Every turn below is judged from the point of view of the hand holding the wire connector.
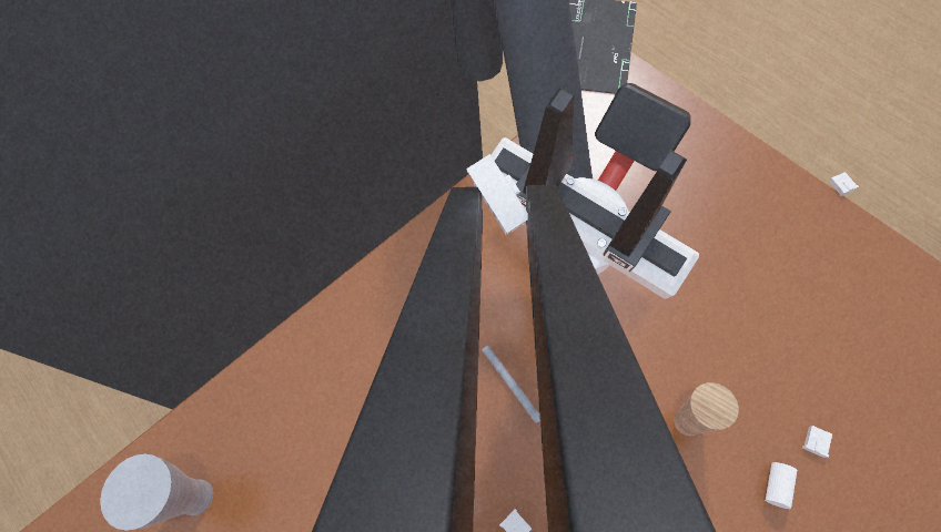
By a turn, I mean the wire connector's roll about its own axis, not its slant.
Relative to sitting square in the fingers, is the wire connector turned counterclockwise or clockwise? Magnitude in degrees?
counterclockwise, 31 deg
